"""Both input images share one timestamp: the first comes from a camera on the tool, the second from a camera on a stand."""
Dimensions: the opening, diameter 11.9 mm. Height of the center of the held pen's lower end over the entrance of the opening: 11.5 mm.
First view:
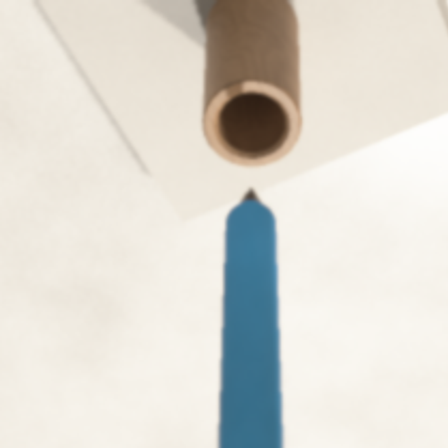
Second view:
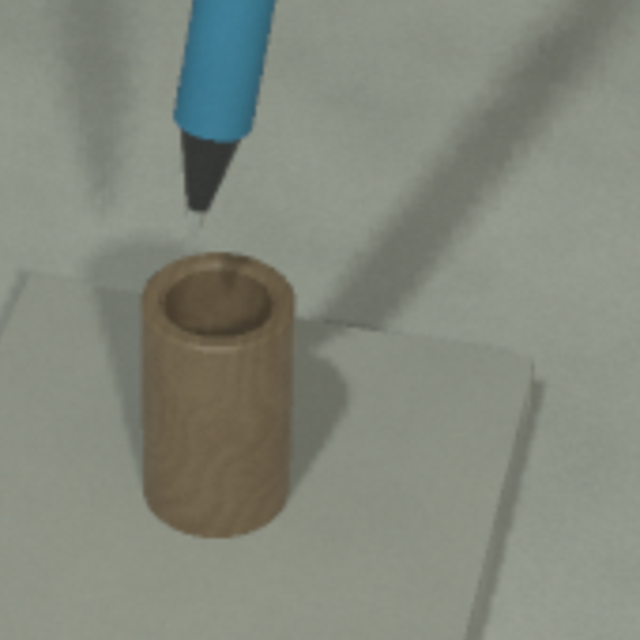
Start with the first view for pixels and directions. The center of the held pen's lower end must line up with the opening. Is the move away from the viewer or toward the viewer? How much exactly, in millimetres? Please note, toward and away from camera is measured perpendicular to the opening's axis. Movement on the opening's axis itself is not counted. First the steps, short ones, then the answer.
The first view: leading end at [250, 189], opening at [251, 125]
The second view: leading end at [193, 234], opening at [218, 298]
Let g be the gap along the axis, d the offset away from the first view's camera, and s the offset to the right in the first view
s ≈ -0.1 mm
In the first view it looks 10.0 mm out along the axis: 0.57 g + 0.82 d = 10.0
In the second view it looks 6.9 mm out along the axis: 0.77 g - 0.49 d - 0.41 s = 6.9
Solving: g = 11.6 mm, d = 4.2 mm
Answer: 4.2 mm toward
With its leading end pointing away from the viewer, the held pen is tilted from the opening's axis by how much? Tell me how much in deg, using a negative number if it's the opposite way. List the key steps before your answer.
Leading end at [250, 189]
50 mm back along its center line: [250, 342]
If it were straight, that would be at [249, 406]
The difference has a component of 57.0 px toward the viewer
At about 5.0 px/mm, that's 57.0 / 5.0 = 11.4 mm
Its back end leans asin(11.4 / 50) = 13° that way, so its leading end points away from the viewer
Answer: 13
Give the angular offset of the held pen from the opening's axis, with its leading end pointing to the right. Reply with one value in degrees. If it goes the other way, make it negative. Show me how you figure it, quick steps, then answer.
Leading end at [250, 189]
50 mm back along its center line: [250, 342]
If it were straight, that would be at [249, 406]
The difference has a component of 1.0 px to the right
At about 6.93 px/mm, that's 1.0 / 6.93 = 0.1 mm
Its back end leans asin(0.1 / 50) = 0° that way
Answer: 0
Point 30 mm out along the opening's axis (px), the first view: [251, 241]
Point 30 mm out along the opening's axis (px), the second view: [221, 75]
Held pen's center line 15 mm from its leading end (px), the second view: [215, 109]
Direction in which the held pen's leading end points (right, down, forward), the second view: [-0.14, 0.85, 0.52]
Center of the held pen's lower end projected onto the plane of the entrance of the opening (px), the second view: [192, 316]
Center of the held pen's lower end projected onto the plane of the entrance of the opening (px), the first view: [251, 147]
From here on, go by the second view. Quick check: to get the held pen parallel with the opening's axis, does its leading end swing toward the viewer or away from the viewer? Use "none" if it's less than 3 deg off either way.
Away
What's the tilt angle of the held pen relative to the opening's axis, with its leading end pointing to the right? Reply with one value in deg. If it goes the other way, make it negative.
-9
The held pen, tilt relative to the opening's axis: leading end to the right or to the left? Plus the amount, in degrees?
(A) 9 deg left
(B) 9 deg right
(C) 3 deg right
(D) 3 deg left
A
